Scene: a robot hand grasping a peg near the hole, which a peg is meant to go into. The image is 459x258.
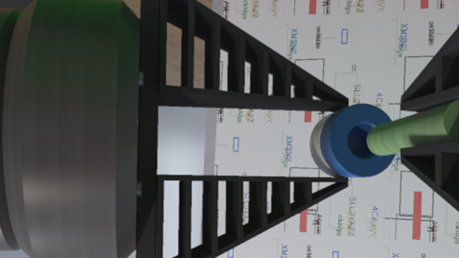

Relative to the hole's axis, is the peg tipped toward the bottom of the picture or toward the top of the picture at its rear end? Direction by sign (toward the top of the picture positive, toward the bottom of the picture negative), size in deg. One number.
+1
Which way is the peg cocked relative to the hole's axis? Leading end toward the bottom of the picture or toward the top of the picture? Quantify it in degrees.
down, 1 degree
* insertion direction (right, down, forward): [-0.28, 0.03, 0.96]
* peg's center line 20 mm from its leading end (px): (410, 133)
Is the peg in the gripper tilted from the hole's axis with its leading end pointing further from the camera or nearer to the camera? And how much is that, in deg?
further, 4 degrees
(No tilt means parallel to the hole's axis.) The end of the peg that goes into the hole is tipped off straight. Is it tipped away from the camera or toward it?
away
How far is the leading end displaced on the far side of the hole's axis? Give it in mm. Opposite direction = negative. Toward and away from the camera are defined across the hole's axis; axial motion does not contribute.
-4
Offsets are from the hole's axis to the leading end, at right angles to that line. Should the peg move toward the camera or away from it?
away
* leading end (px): (381, 140)
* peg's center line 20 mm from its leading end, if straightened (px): (414, 134)
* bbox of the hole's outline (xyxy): [349, 123, 379, 156]
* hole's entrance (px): (364, 140)
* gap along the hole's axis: 20 mm
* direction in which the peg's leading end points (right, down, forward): [-0.22, 0.03, 0.97]
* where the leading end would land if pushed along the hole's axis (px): (354, 145)
